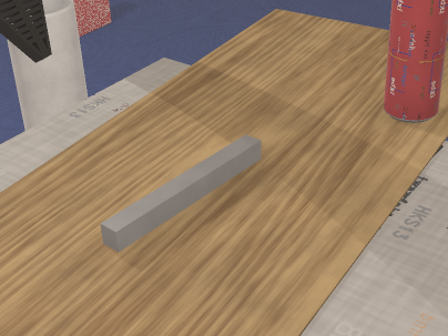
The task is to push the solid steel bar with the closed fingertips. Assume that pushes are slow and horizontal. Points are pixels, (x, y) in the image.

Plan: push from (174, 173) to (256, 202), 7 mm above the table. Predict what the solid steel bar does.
It slides, and turns clockwise by about 40° (seen from above).
